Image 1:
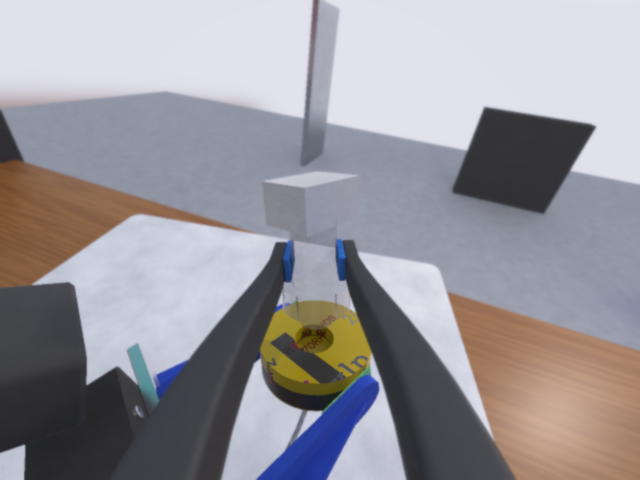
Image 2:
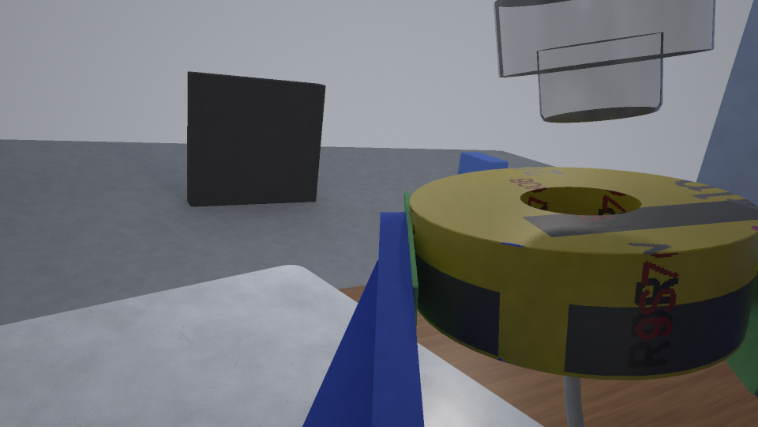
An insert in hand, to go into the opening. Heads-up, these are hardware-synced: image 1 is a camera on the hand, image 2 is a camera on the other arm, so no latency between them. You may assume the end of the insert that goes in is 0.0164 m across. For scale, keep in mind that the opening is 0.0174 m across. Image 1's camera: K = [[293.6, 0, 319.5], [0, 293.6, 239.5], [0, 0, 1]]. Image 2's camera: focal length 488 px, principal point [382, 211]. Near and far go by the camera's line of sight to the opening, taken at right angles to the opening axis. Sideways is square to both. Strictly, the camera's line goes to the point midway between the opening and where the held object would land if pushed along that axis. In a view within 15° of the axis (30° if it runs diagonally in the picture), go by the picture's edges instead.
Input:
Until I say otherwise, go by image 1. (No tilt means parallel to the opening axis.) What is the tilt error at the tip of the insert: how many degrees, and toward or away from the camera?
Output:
5° toward the camera

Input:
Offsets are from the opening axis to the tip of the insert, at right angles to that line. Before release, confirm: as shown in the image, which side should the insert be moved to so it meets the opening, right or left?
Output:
Left

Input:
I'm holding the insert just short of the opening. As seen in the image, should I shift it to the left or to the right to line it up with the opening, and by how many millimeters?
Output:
To the left, 1.1 mm

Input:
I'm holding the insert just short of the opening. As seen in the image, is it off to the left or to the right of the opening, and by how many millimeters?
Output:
To the right, 1.1 mm

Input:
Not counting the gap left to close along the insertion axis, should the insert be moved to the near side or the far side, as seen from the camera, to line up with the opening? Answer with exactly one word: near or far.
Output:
far

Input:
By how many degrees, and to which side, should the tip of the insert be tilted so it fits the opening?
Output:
3° to the left
